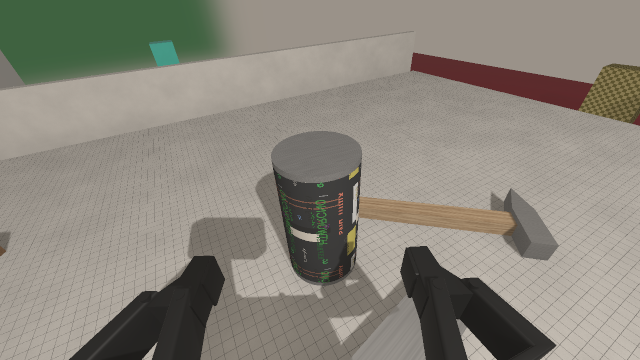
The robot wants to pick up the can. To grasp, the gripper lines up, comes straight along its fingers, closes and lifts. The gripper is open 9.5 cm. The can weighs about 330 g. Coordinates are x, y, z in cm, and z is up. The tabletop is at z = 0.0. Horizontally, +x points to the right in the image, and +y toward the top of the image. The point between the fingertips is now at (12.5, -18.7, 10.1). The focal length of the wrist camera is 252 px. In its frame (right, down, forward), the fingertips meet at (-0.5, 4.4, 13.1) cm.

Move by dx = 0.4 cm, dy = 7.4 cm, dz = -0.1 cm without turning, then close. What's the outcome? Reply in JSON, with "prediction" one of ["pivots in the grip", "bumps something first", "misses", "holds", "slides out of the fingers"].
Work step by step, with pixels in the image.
Open fingertips: (257, 183) and (382, 177)
Their height above the table: 10.0 cm
Way in: clear.
The fingers overlap it by 2.6 cm from their tips.
Width at the pads: 6.3 cm
Once gripped, the pads press on it about 15° from head-on.
Weight: about 330 g
Center of mass: (320, 211)
The pads can hold that.
Answer: {"prediction": "holds"}
